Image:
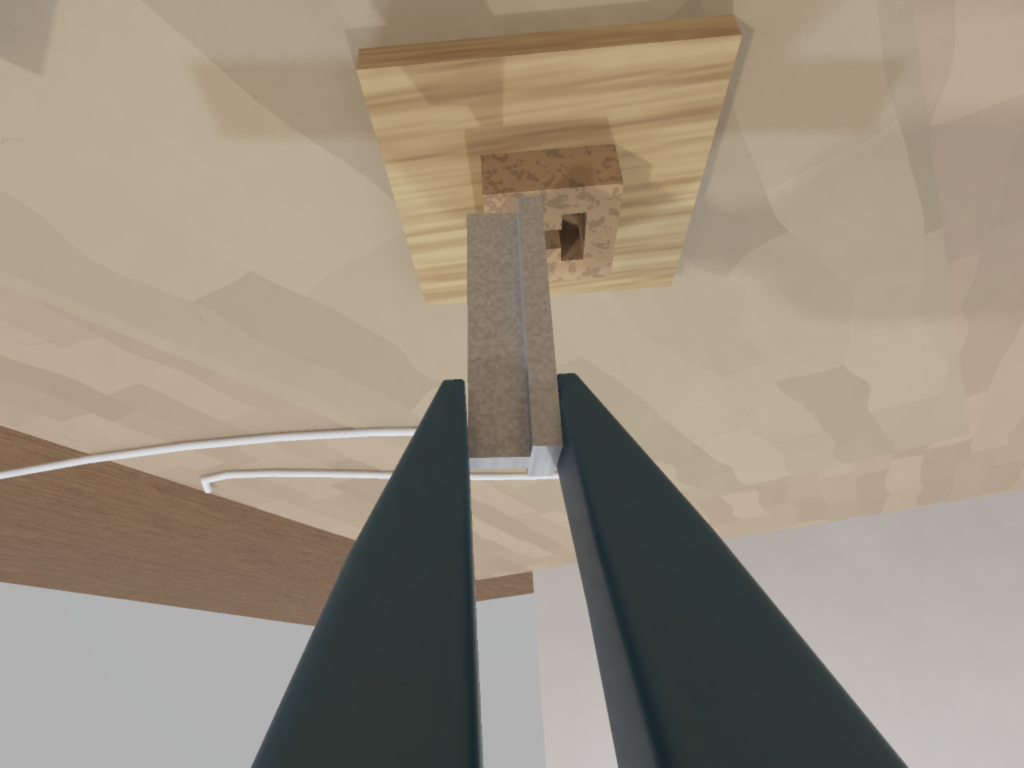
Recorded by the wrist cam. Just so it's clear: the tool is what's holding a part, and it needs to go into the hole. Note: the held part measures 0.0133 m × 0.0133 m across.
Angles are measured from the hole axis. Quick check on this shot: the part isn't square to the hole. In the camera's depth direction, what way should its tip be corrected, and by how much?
Away from the camera, 3°
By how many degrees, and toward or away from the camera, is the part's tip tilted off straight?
3 degrees, toward the camera.
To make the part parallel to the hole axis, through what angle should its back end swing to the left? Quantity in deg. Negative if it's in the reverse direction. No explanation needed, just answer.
-1
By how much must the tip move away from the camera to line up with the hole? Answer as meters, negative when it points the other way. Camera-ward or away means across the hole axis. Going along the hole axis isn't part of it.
0.016
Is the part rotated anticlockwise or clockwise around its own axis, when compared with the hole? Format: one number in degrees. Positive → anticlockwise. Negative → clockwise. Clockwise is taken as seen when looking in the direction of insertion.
-5
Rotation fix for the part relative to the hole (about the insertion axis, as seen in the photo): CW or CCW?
CCW
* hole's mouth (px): [552, 239]
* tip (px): [502, 222]
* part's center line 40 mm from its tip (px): [511, 418]
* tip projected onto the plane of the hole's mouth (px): [500, 185]
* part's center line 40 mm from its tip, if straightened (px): [514, 413]
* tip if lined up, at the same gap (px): [556, 274]
